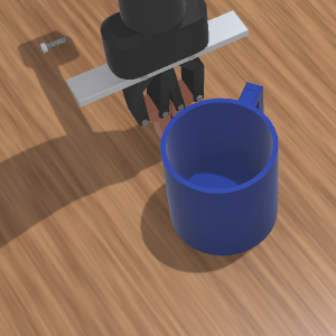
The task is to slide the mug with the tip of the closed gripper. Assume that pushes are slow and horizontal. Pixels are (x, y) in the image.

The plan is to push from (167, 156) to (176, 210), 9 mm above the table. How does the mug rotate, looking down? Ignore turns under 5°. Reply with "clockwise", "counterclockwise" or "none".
counterclockwise
